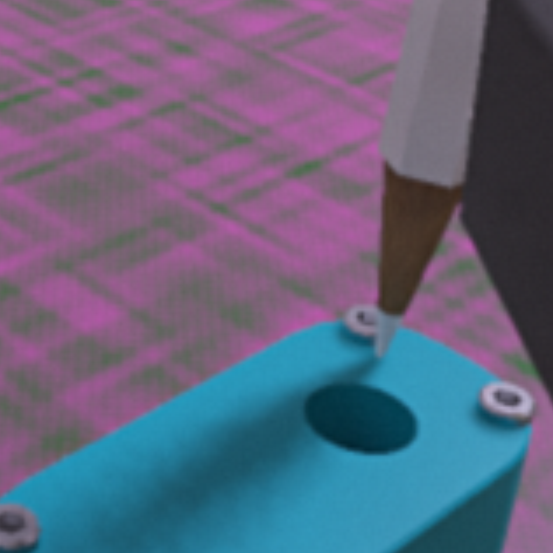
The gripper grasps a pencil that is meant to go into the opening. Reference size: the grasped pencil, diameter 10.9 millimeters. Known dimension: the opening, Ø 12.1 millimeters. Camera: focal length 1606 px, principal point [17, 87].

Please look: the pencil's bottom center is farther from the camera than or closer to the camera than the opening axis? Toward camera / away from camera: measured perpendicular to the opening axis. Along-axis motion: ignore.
farther

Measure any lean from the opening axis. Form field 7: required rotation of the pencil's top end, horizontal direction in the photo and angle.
Left, 3°

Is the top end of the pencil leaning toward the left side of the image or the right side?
Right side

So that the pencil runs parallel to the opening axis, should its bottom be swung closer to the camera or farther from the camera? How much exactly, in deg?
farther, 3°

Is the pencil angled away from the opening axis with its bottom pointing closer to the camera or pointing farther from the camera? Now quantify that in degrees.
closer, 3°

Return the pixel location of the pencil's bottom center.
[379, 354]

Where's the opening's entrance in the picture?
[360, 417]

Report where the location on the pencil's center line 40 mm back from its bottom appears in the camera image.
[463, 26]

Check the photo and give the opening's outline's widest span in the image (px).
117 px

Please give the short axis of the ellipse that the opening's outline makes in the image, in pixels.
68 px

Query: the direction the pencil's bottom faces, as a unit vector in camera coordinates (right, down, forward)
[-0.12, 0.91, 0.41]

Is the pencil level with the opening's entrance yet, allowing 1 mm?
yes

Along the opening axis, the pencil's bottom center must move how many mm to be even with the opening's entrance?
0.2 mm

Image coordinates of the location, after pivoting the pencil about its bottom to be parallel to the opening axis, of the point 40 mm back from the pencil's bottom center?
[441, 31]

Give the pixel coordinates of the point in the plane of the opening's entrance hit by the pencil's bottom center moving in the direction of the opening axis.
[379, 356]
